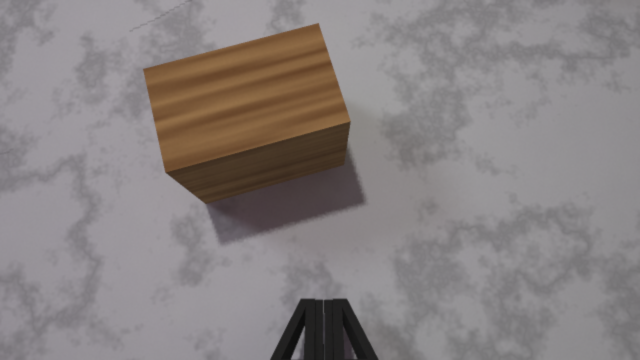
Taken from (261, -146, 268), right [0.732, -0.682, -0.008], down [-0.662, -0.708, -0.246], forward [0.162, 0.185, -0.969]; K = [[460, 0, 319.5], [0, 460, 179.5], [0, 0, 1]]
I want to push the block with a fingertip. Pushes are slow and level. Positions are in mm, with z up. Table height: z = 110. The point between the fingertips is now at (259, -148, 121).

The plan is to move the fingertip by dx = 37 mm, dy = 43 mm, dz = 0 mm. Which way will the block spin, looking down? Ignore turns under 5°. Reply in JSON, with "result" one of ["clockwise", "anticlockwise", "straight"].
{"result": "anticlockwise"}

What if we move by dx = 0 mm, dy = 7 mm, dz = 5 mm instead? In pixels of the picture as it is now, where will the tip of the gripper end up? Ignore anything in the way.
(306, 287)
